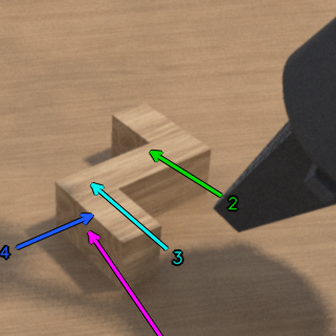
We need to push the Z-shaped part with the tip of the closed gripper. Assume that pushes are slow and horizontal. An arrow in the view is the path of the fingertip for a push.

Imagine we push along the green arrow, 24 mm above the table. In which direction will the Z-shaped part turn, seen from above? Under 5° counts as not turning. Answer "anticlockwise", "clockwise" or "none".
anticlockwise
